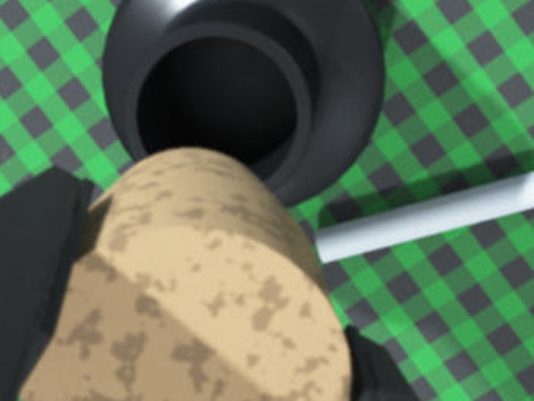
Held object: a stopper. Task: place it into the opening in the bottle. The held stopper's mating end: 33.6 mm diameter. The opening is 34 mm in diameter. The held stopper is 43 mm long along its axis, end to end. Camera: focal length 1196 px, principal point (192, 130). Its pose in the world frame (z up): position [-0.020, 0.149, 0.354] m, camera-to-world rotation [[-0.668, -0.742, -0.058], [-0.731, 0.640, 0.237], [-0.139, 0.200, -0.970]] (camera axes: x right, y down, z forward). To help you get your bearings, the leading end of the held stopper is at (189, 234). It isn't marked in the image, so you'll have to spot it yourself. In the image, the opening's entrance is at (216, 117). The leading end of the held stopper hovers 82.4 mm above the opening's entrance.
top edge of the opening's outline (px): (216, 36)
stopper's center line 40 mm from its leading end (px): (184, 369)
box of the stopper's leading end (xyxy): [99, 148, 279, 316]
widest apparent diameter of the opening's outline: 163 px
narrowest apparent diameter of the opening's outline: 157 px
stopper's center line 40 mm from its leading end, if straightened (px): (137, 339)
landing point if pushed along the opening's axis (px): (245, 121)
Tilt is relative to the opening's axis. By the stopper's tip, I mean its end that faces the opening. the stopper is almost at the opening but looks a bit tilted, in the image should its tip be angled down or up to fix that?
its tip should be angled down.
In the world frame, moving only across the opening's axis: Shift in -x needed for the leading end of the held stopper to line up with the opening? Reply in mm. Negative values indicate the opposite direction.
-5
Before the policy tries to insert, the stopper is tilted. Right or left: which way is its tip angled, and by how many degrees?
Left, 7 degrees
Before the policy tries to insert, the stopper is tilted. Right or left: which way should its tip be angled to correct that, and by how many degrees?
Right, 7 degrees
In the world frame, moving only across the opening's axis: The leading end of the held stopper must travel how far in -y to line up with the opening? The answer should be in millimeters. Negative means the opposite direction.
-4
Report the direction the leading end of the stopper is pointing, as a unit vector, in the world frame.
[0.15, 0.04, -0.99]
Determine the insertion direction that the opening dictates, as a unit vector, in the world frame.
[0.00, 0.00, -1.00]
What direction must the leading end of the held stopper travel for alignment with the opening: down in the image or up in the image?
up
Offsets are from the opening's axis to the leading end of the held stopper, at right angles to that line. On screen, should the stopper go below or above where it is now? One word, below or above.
above
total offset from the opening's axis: 6 mm
